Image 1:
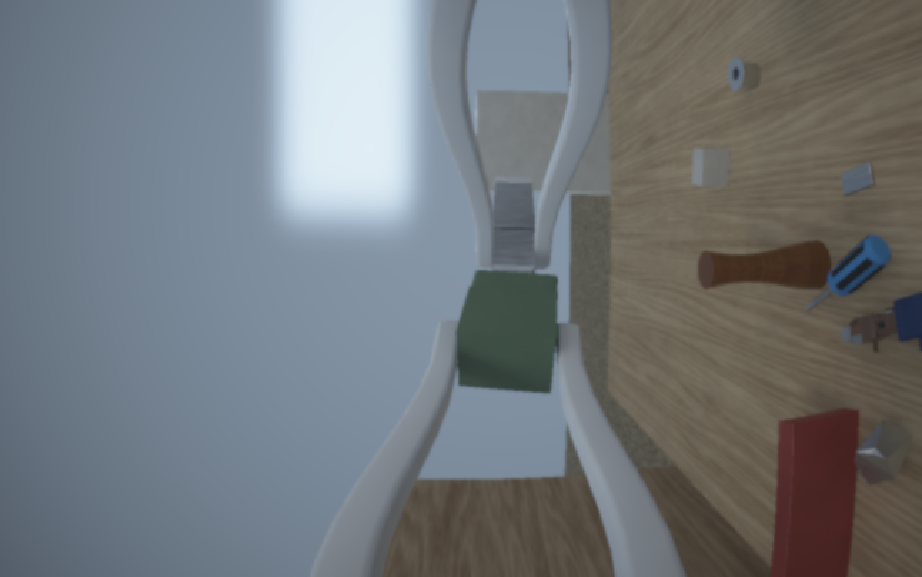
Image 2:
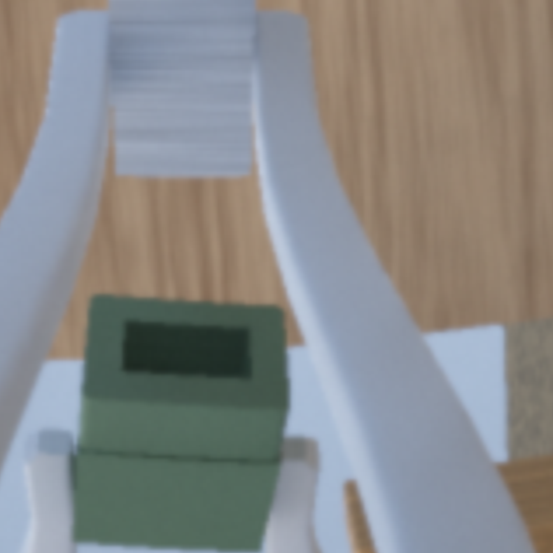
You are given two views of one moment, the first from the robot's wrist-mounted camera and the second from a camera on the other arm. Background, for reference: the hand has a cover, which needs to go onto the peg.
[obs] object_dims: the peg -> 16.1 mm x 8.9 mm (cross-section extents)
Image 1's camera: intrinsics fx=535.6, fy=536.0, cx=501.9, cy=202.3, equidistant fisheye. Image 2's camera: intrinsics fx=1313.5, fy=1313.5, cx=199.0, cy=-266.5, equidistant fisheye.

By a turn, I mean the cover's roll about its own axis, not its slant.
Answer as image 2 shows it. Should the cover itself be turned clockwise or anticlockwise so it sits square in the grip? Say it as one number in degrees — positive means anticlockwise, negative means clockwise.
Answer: -0.7

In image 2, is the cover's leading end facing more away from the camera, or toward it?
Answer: Toward
